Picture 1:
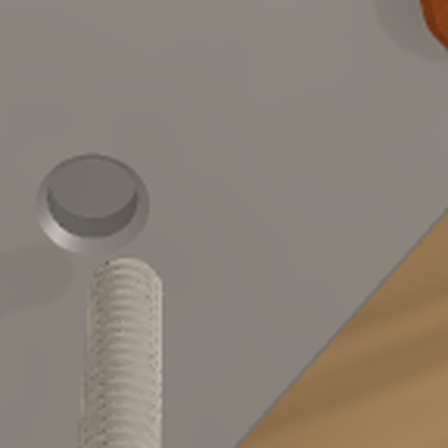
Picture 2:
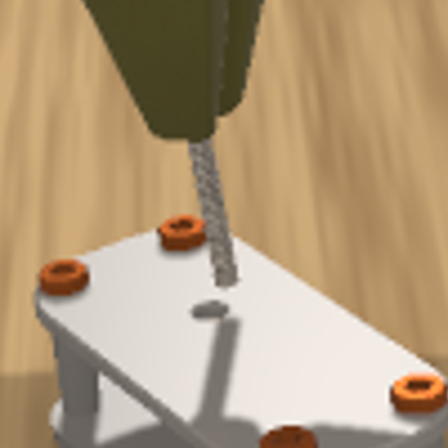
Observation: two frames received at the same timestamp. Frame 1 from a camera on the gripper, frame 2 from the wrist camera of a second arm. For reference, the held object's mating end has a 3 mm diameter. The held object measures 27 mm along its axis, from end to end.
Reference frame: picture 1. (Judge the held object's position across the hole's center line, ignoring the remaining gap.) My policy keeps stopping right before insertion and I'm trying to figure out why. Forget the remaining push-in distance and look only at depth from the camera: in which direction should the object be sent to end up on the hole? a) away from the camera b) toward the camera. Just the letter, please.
b

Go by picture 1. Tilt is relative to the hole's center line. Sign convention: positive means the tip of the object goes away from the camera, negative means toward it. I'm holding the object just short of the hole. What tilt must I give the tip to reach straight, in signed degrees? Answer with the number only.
-5

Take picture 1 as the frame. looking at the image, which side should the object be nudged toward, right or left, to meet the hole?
left

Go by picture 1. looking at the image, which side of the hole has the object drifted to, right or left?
right

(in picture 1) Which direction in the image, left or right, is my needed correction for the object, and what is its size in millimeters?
Left, 1.4 mm
